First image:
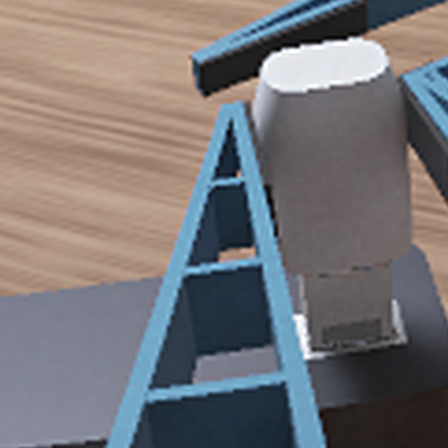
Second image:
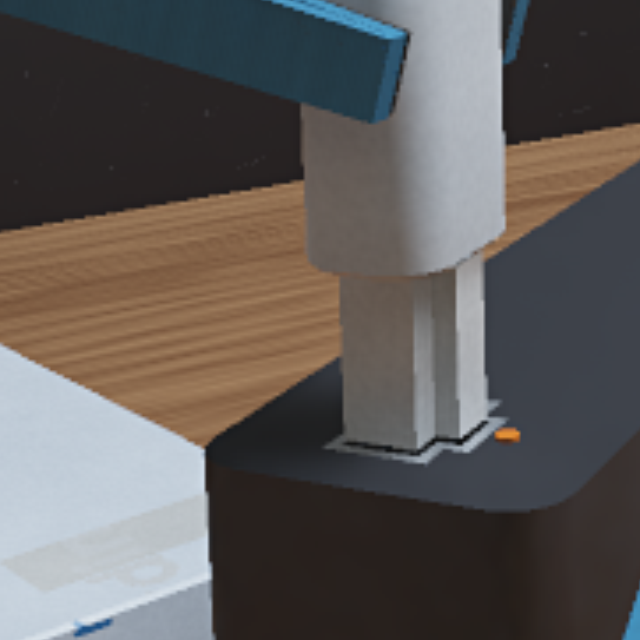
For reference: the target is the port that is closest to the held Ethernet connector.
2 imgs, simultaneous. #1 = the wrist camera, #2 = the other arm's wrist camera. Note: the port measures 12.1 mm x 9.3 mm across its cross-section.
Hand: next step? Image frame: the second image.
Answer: It's lined up and straight, so guide it straight in.
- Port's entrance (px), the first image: x=349, y=329
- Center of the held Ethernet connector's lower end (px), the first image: x=349, y=329
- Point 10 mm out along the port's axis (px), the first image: x=345, y=273
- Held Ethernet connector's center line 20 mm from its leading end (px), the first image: x=338, y=212
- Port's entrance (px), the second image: x=414, y=425
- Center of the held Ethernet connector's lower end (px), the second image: x=413, y=422
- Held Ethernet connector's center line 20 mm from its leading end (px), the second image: x=406, y=189
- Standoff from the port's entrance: 0.0 cm
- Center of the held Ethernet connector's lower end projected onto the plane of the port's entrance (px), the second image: x=413, y=424
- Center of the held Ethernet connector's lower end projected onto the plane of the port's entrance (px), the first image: x=349, y=329
